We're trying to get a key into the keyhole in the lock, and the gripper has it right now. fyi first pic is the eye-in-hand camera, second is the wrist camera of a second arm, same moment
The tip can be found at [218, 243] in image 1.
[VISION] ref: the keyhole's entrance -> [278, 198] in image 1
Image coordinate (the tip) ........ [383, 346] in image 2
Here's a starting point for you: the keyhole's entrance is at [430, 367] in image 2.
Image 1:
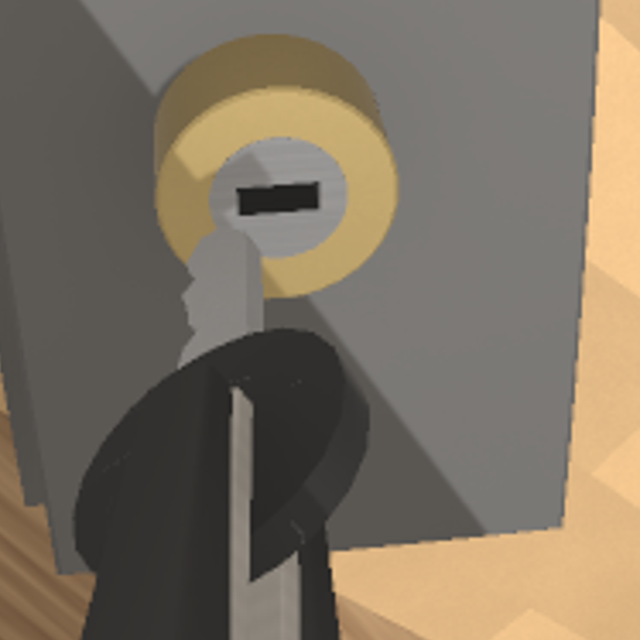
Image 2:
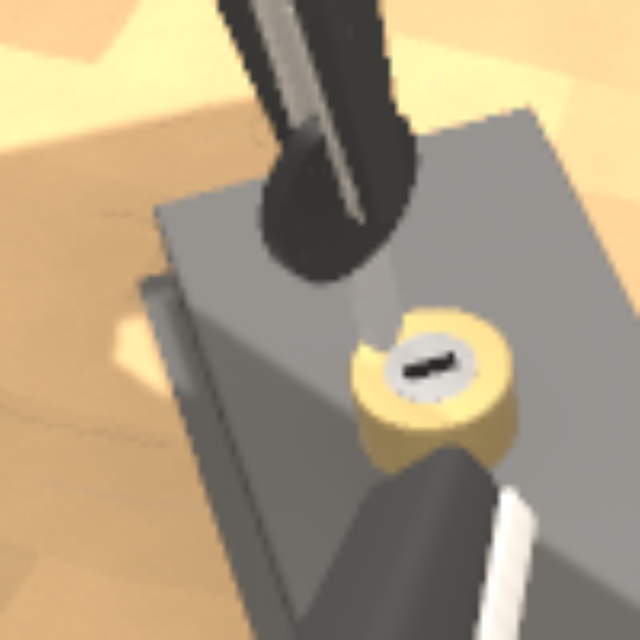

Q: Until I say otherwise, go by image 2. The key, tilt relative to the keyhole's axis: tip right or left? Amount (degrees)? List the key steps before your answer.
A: Tip at [383, 346]
30 mm back along its center line: [343, 199]
If it were straight, that would be at [356, 193]
The difference has a component of 13.5 px left
At about 7.65 px/mm, that's 13.5 / 7.65 = 1.8 mm
Its tail end leans asin(1.8 / 30) = 3° that way, so its tip points right
Final answer: Right, 3 degrees

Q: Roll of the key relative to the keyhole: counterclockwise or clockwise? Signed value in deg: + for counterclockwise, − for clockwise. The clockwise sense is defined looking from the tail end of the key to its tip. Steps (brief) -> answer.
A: Across its tip, its midline runs from [377, 351] to [388, 341]
Matched to the keyhole, that would run from [375, 349] to [391, 344]
So it's rolled about 30° counterclockwise
Final answer: 30

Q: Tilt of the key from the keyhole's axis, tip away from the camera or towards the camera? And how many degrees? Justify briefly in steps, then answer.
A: If it were straight, the key would be seen about 43° from end-on
It's seen about 41° from end-on
Its tail end leans 43 - 41 = 2° towards the camera, so its tip points away from the camera
Final answer: Away, 2 degrees

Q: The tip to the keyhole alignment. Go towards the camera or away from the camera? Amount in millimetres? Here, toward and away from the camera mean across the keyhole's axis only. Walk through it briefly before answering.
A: Image 2: tip at [383, 346], keyhole at [430, 367]
Image 1: tip at [218, 243], keyhole at [278, 198]
Let g be the gap along the axis, d the offset away from image 2's camera, and s the offset to the right in image 2
s ≈ -6.2 mm
In image 2 it looks 3.9 mm out along the axis: 0.67 g + 0.74 d + 0.01 s = 3.9
In image 1 it looks 3.1 mm out along the axis: 0.51 g - 0.83 d + 0.24 s = 3.1
Solving: g = 7.2 mm, d = -1.1 mm
Final answer: Away, 1.1 mm
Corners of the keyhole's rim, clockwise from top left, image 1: [236, 188], [319, 181], [320, 209], [238, 216]
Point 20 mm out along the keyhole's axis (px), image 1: [299, 313]
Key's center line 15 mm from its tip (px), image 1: [218, 337]
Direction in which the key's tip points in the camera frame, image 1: [0.00, -0.56, 0.83]
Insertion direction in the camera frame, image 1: [-0.06, -0.54, 0.84]
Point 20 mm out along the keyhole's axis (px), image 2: [415, 271]
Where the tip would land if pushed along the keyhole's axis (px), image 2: [389, 379]
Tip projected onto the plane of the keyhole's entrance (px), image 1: [214, 205]
